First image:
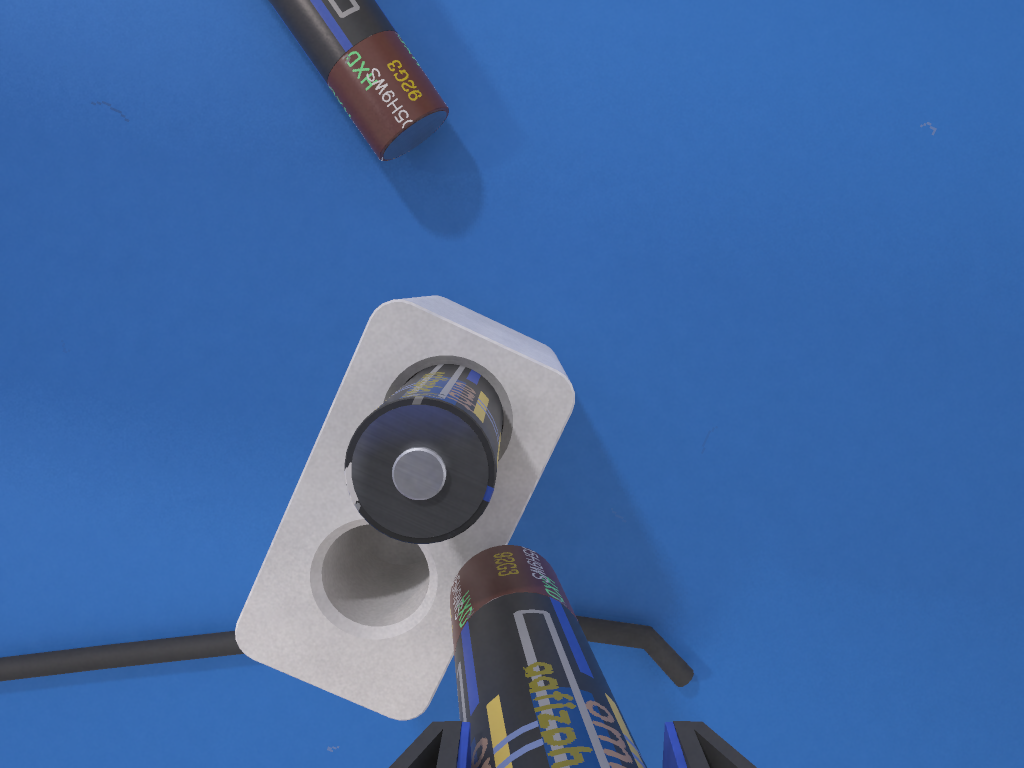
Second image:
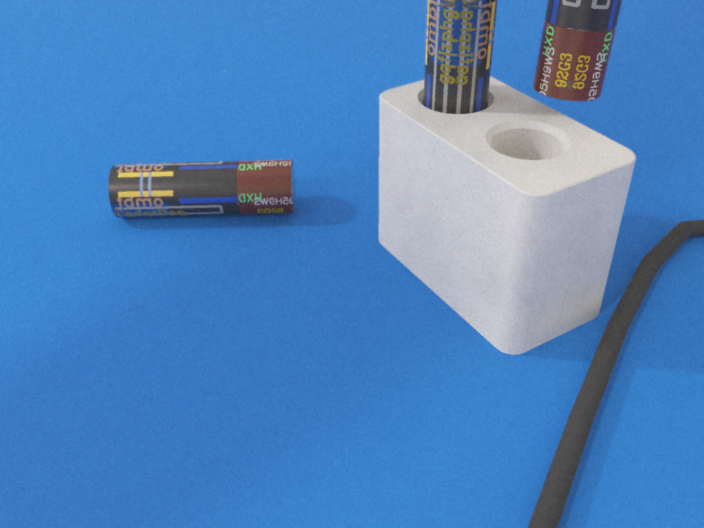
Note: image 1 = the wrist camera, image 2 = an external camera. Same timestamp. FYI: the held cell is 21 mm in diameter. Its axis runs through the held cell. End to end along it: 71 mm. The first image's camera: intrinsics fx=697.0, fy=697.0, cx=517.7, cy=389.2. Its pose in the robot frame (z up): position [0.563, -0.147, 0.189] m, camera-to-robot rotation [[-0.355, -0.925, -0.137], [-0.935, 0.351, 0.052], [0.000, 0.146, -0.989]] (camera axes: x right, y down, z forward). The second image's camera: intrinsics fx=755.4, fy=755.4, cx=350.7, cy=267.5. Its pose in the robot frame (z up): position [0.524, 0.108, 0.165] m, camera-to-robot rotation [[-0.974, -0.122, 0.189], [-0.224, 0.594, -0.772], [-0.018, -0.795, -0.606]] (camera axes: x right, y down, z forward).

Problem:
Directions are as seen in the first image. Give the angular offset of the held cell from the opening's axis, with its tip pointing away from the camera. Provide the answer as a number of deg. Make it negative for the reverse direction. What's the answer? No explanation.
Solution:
2
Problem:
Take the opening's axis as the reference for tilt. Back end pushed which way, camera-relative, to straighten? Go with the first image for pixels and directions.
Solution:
Away from the camera.
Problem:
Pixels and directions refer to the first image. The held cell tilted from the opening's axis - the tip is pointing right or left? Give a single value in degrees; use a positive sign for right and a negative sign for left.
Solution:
-7
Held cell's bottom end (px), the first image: (505, 597)
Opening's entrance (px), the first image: (373, 579)
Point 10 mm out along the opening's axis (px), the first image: (362, 602)
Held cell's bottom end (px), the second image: (566, 91)
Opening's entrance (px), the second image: (527, 139)
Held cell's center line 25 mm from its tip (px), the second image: (582, 9)
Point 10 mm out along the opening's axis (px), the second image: (531, 108)
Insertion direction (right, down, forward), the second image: [0.02, 0.80, 0.61]
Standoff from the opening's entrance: 5.6 mm
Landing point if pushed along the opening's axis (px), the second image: (563, 107)
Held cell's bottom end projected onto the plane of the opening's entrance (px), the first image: (505, 584)
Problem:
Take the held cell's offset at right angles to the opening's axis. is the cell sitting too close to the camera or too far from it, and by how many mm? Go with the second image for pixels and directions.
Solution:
too far from the camera, 24.3 mm
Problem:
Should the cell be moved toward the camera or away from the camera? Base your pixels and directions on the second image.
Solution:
toward the camera
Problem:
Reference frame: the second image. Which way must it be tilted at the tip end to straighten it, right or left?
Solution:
right
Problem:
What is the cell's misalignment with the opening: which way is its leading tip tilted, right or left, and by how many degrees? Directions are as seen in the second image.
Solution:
Left, 2 degrees
